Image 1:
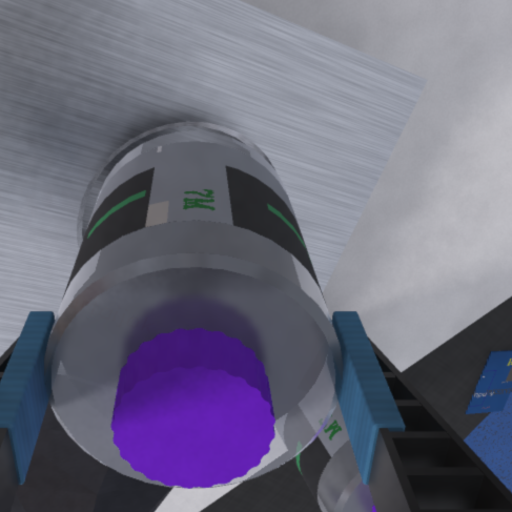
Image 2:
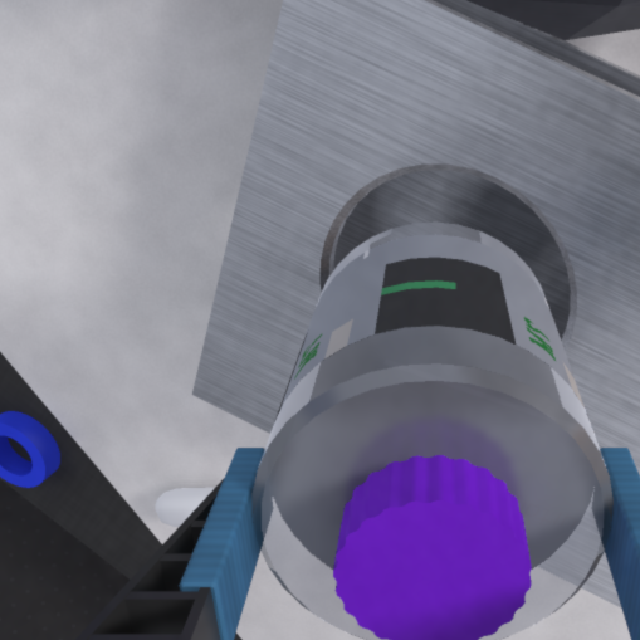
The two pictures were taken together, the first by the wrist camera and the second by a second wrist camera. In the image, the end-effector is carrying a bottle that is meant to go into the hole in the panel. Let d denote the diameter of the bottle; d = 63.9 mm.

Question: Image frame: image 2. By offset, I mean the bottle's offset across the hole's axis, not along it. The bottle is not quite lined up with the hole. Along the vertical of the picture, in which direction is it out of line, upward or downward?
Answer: Downward
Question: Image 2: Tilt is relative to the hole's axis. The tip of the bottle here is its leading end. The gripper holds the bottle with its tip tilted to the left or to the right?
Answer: The tip is tilted to the left.
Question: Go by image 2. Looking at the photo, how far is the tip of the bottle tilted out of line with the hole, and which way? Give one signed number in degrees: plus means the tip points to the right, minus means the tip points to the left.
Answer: -16°
